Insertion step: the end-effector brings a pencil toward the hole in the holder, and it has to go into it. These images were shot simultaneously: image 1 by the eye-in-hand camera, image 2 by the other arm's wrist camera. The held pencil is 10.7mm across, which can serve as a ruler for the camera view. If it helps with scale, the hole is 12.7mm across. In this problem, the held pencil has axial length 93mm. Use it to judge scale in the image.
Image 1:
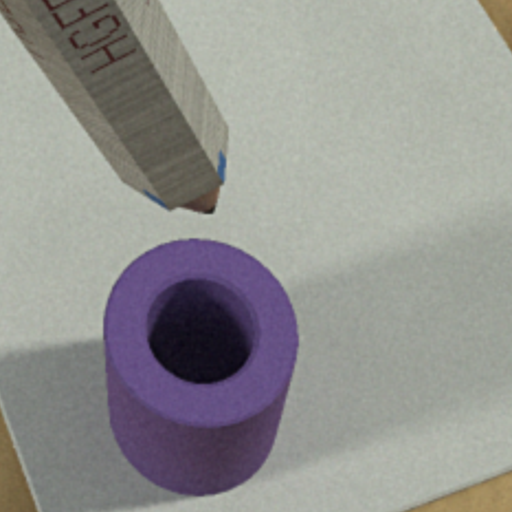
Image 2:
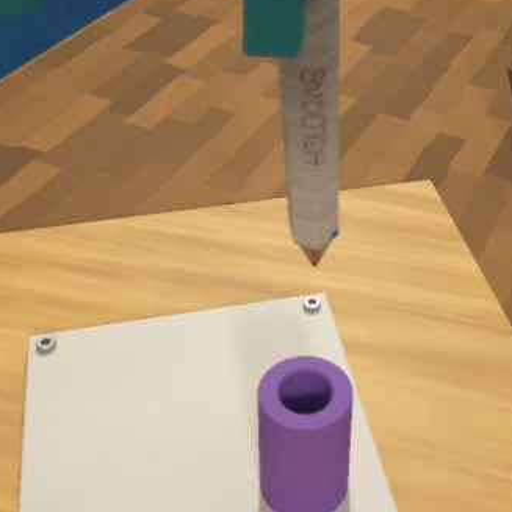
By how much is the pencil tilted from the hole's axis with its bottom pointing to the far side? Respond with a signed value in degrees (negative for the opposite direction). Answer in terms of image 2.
+15

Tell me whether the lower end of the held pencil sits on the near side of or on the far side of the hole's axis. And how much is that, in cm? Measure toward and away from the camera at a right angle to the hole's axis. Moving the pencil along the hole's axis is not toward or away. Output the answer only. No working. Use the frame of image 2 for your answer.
Near side, 0.06 cm

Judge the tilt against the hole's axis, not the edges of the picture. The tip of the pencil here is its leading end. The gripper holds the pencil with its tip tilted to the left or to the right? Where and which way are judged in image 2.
The tip is tilted to the right.
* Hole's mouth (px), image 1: [199, 328]
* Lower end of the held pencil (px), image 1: [209, 209]
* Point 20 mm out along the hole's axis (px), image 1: [205, 267]
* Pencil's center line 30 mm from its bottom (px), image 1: [122, 72]
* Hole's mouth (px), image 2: [305, 391]
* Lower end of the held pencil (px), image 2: [314, 264]
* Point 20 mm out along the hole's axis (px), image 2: [306, 330]
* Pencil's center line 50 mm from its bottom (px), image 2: [309, 104]
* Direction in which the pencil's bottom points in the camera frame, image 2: [0.01, 0.69, 0.73]
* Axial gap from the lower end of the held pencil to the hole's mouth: 4.01 cm
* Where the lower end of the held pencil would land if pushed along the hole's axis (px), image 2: [312, 393]
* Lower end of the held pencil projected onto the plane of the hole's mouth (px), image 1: [197, 342]

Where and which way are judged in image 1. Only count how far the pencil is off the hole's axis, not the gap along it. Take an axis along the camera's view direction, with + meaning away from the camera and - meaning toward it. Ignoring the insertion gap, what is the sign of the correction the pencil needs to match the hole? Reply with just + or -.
+

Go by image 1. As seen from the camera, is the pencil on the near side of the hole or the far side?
near
